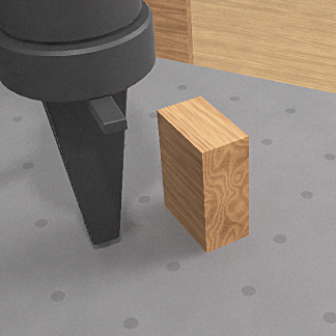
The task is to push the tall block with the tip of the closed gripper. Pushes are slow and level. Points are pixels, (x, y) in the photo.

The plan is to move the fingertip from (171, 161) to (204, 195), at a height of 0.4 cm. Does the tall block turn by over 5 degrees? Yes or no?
Yes
